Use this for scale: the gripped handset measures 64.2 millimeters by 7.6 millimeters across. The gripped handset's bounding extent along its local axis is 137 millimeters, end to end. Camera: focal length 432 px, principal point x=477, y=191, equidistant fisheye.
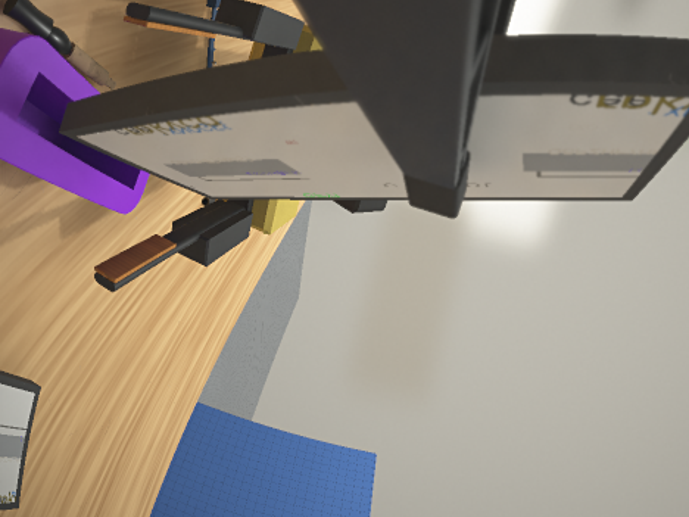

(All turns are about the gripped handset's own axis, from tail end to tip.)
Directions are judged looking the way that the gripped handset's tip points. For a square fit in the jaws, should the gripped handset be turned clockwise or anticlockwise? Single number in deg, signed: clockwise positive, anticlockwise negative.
11
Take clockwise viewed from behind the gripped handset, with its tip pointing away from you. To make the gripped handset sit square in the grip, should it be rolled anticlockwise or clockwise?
Clockwise
